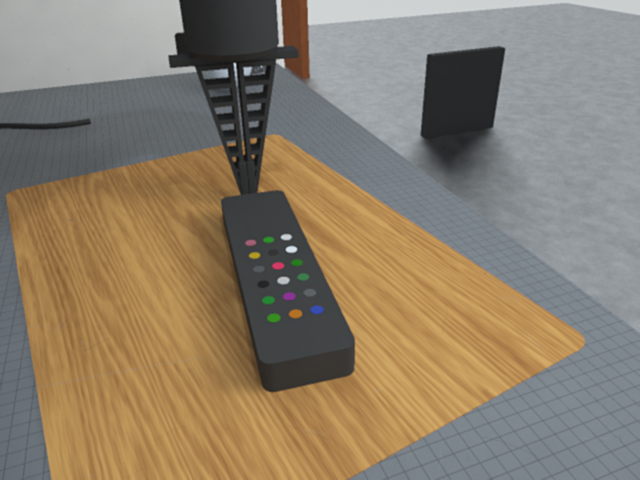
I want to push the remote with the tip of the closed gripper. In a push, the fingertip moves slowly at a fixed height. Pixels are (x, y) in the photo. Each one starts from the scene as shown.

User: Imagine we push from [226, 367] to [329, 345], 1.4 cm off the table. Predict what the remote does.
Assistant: It slides, and turns counterclockwise by about 20° (seen from above).

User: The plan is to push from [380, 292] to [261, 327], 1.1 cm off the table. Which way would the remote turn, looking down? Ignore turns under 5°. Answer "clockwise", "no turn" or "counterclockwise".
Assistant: clockwise

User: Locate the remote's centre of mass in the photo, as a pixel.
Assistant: [275, 268]
